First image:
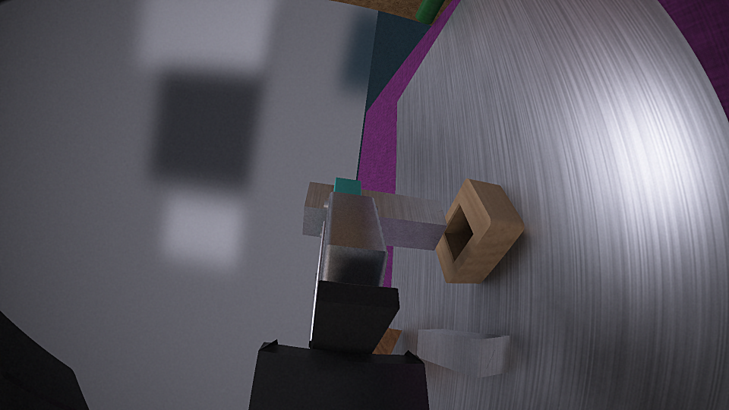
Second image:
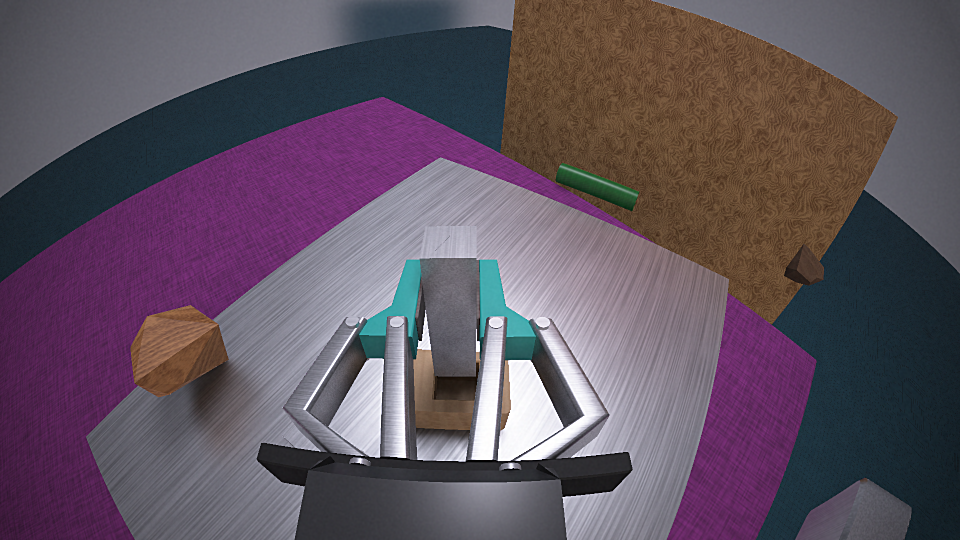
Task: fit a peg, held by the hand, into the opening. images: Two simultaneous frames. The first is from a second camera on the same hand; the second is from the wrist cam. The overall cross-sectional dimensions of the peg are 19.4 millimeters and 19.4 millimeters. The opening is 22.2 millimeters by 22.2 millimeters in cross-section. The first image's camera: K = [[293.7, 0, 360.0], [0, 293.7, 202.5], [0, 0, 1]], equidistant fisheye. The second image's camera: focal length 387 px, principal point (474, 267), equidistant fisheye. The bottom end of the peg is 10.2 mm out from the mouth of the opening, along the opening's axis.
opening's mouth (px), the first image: (456, 233)
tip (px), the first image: (437, 225)
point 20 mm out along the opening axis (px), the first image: (423, 229)
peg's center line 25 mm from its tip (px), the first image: (393, 220)
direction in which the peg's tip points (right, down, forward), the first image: [0.98, 0.14, 0.12]
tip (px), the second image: (455, 360)
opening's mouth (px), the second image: (457, 379)
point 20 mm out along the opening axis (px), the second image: (457, 358)
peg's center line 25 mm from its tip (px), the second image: (453, 326)
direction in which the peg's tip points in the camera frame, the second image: [0.00, 0.77, 0.64]
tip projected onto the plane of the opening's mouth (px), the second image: (455, 370)
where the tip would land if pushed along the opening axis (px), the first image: (453, 227)
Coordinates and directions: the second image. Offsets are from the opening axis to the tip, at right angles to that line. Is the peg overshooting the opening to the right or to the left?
left
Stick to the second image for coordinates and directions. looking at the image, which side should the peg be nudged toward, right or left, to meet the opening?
right
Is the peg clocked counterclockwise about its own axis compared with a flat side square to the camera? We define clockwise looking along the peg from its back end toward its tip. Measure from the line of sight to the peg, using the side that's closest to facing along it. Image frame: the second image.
no
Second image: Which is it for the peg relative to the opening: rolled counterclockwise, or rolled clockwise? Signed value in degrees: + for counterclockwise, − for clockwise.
0
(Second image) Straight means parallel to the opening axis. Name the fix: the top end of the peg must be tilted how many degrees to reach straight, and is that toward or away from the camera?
4 degrees toward the camera
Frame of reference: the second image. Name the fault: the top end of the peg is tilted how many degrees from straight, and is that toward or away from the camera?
4 degrees away from the camera
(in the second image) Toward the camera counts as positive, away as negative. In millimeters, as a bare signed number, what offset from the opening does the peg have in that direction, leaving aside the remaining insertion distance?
-5
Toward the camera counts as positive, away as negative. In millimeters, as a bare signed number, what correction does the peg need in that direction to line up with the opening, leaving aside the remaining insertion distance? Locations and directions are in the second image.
5
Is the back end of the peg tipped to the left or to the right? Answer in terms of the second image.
left
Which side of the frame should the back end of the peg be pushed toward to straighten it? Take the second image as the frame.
Right
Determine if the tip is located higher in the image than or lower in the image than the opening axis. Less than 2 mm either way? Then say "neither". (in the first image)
higher
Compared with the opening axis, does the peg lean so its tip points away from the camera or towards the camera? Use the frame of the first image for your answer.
towards
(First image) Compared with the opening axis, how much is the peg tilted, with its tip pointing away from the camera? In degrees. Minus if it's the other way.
-5
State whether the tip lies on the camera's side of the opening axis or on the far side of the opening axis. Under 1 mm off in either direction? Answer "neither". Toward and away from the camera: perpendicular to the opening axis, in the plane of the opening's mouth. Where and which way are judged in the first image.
far side
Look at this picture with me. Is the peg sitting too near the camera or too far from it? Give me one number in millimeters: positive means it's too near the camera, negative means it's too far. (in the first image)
-4 mm
